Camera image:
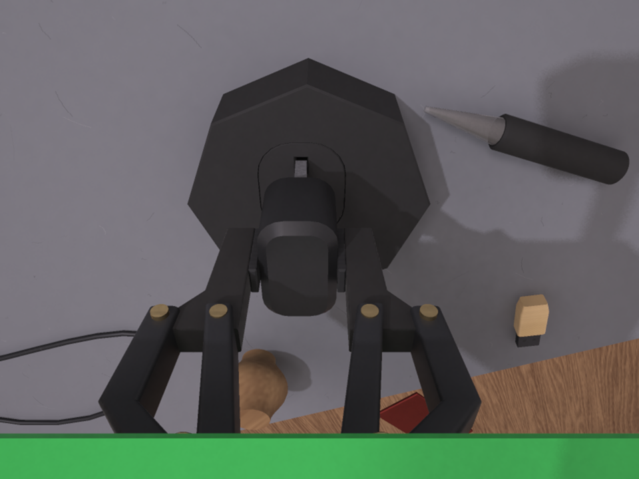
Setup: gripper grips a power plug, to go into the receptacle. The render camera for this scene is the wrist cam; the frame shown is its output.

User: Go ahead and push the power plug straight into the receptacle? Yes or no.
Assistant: Yes. It's lined up and straight, so push it straight in.
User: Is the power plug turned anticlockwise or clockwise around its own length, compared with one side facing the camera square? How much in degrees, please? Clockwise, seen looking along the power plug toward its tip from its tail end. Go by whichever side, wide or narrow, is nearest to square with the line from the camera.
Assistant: 3° anticlockwise
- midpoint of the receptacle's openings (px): (302, 191)
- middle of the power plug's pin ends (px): (302, 193)
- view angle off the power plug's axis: 32°
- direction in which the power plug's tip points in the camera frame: [0.00, -0.62, 0.79]
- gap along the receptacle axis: 2 mm
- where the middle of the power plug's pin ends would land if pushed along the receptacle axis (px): (302, 190)
